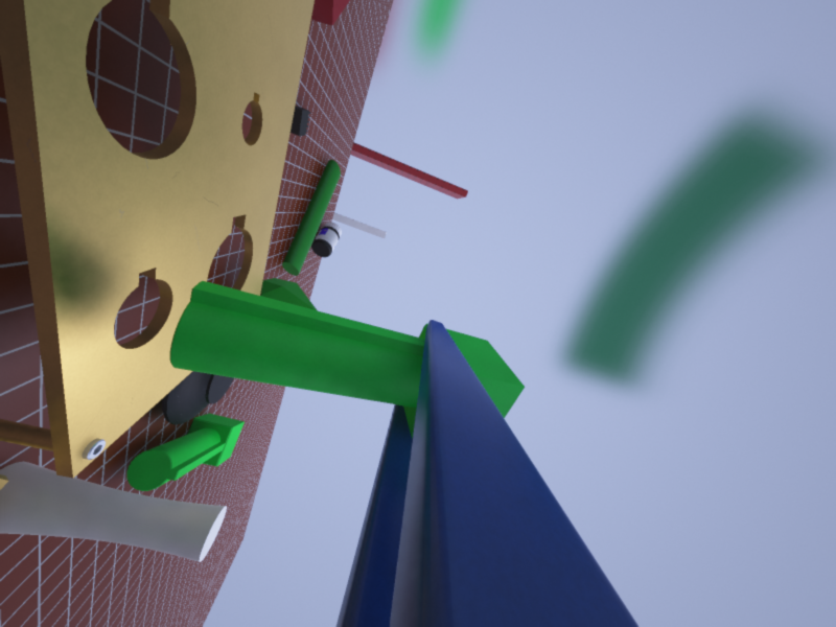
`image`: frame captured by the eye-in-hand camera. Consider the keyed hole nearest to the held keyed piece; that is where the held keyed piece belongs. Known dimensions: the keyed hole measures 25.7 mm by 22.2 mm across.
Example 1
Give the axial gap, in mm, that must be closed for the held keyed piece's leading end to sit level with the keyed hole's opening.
17 mm
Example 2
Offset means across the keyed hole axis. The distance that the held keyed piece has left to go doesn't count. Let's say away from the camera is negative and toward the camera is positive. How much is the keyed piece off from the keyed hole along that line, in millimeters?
+10 mm
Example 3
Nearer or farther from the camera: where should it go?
farther
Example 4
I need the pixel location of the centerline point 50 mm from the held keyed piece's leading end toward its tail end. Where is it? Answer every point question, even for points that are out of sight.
(360, 364)
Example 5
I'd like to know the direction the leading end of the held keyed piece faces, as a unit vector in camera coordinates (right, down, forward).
[-0.89, -0.27, -0.36]
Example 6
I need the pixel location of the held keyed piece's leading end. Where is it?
(188, 329)
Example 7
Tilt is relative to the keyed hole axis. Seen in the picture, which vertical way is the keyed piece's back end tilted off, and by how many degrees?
Up, 5°
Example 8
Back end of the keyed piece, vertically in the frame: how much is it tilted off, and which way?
5°, up
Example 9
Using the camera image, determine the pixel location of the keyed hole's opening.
(146, 313)
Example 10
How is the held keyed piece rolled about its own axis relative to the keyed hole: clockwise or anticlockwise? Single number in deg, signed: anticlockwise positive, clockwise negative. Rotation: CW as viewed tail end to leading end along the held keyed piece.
-2
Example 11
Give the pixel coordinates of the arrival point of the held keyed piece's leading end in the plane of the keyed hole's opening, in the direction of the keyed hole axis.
(121, 310)
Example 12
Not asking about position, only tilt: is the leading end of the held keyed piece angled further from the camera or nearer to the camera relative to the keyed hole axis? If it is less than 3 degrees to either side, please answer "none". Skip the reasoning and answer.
Nearer
